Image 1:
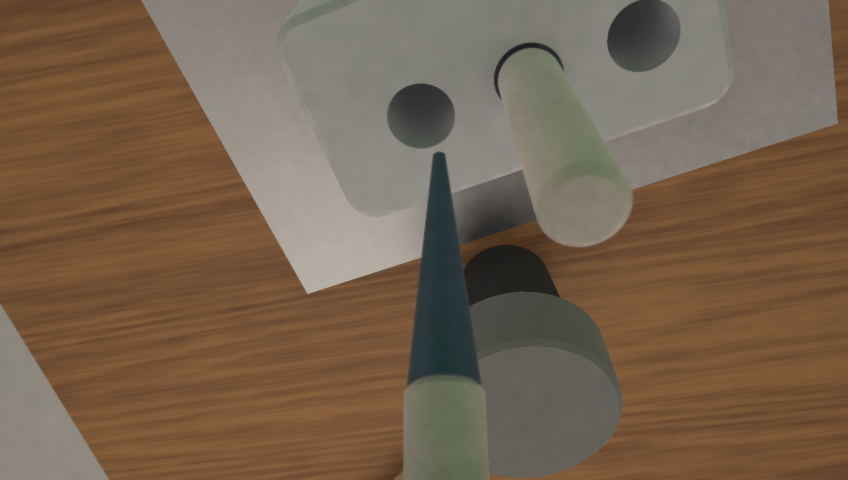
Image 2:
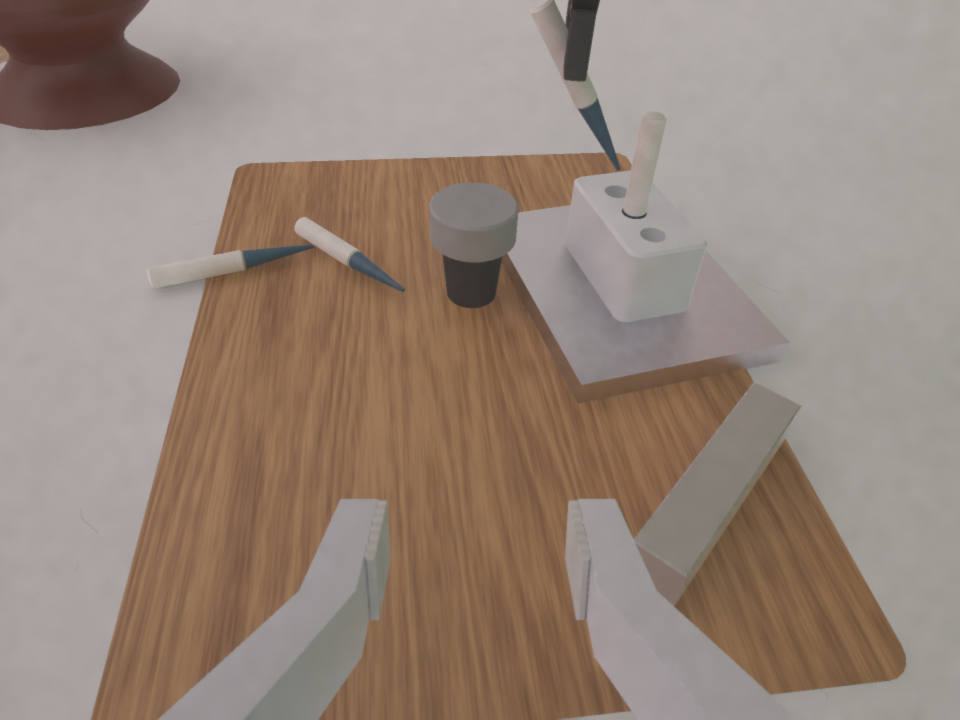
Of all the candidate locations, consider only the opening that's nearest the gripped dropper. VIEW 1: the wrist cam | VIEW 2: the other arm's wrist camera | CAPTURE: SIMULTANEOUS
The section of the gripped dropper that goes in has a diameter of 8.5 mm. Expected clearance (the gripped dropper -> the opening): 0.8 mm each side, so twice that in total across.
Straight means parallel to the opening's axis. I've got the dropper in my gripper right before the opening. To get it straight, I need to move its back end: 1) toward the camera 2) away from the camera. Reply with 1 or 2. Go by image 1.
1
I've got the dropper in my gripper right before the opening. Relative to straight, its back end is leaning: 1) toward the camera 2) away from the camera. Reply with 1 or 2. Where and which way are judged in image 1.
2
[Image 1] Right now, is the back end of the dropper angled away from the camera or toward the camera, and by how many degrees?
Away from the camera, 31 degrees
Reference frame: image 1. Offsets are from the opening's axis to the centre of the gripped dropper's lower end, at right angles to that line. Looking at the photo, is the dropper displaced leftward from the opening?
No
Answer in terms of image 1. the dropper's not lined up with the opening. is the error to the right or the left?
to the right
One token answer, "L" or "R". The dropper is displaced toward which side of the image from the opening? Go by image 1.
R
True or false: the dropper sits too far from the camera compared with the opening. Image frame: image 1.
True
